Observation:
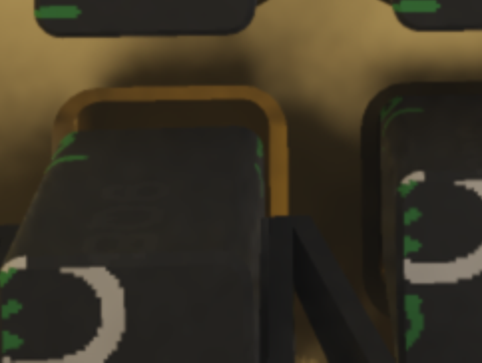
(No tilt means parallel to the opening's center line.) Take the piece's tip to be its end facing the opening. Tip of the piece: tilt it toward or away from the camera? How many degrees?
Away, 4°
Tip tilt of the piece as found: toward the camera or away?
As found, the tip is tilted 4° toward the camera.
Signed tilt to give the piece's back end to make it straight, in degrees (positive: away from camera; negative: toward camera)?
-4°
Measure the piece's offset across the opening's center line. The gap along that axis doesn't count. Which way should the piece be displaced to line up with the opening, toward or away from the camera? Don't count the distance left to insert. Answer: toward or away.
away
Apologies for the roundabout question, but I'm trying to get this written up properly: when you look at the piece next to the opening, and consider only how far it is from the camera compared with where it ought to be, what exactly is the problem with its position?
It's too close to the camera
